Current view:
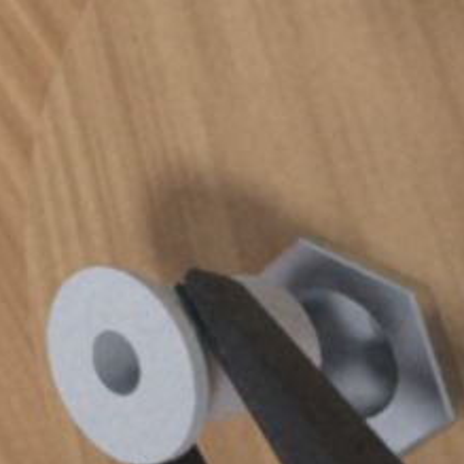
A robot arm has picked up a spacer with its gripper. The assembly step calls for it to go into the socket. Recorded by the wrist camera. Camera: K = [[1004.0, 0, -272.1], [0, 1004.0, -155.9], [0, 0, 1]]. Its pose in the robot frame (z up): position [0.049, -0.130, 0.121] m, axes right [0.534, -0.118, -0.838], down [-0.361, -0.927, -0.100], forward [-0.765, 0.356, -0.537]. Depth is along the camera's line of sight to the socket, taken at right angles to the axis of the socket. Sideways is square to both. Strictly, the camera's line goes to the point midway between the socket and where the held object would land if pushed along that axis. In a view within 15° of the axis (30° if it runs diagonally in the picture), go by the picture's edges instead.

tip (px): [261, 338]
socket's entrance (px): [332, 352]
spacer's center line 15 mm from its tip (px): [173, 353]
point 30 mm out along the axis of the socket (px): [171, 406]
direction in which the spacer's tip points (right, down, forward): [0.87, 0.14, 0.48]
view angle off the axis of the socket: 30.9 degrees
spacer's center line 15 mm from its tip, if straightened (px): [180, 362]
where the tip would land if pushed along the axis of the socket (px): [302, 326]
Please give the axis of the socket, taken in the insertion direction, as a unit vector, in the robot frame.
[0.00, 0.00, -1.00]
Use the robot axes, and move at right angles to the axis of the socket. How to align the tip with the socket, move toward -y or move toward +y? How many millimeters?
2.7 mm -y
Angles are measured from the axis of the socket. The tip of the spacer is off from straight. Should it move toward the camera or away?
away
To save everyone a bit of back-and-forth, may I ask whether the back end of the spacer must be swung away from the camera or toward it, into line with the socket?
Toward
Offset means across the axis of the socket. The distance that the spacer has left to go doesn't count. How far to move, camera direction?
1.8 mm toward the camera.
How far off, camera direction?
1.8 mm too far from the camera.
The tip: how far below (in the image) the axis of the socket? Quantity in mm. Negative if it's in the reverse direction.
-3.3
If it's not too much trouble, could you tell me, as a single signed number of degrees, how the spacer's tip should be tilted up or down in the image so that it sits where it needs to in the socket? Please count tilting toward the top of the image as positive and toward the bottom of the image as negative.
+3.8°
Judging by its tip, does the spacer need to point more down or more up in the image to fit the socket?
up
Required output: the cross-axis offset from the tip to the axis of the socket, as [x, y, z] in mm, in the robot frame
[2.6, -2.7, 0.0]
